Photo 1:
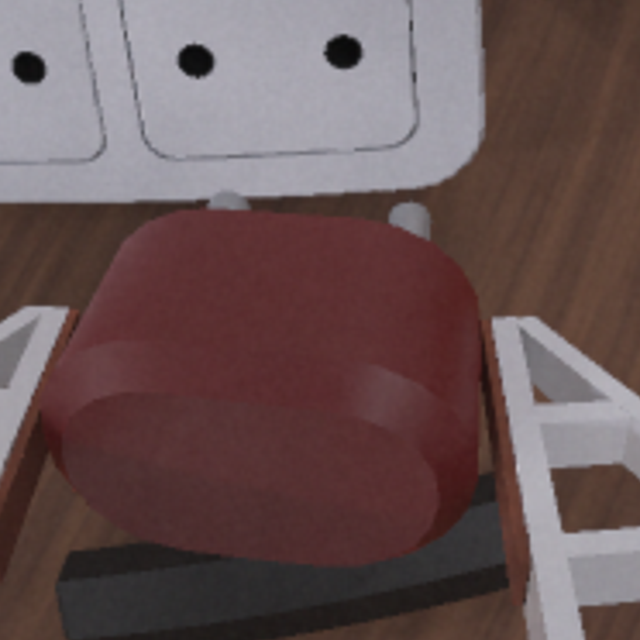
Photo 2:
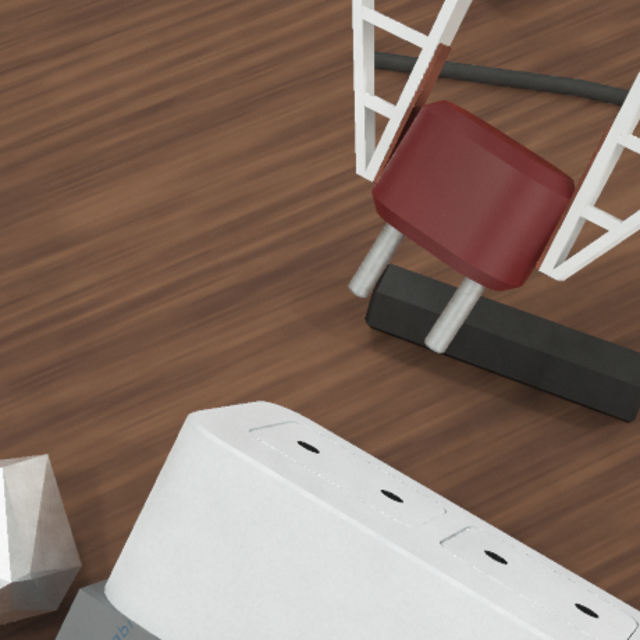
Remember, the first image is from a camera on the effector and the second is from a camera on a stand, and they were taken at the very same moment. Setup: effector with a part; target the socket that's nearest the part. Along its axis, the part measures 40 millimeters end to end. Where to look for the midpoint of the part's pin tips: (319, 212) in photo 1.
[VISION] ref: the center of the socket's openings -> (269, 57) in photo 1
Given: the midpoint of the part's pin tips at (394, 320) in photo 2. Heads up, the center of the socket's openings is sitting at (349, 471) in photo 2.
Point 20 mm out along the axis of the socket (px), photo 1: (255, 133)
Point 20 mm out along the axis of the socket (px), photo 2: (396, 380)
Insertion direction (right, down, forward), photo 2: [-0.43, 0.88, 0.22]
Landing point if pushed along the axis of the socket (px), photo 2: (327, 451)
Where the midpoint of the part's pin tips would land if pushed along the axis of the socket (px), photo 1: (327, 88)
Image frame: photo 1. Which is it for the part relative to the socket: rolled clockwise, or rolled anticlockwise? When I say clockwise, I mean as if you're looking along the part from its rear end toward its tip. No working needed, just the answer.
Clockwise
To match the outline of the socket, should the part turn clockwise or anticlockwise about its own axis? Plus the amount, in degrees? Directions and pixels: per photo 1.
4 degrees anticlockwise
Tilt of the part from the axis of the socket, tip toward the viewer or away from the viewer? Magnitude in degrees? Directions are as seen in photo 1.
1 degree away
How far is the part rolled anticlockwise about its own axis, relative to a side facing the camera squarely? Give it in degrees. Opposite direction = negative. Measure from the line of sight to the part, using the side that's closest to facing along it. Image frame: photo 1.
13
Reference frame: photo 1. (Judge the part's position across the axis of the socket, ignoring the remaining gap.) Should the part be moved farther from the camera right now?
No
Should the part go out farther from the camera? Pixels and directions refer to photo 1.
No
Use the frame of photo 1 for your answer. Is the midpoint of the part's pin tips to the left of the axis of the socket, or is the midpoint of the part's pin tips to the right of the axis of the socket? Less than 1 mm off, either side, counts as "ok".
Right
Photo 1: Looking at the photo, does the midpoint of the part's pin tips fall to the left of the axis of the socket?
No
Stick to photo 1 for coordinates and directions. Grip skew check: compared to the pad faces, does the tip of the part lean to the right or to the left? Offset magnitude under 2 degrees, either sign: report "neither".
Right
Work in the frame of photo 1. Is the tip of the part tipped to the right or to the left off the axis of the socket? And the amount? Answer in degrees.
6 degrees right
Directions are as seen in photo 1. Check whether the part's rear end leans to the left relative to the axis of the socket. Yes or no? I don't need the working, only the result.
Yes
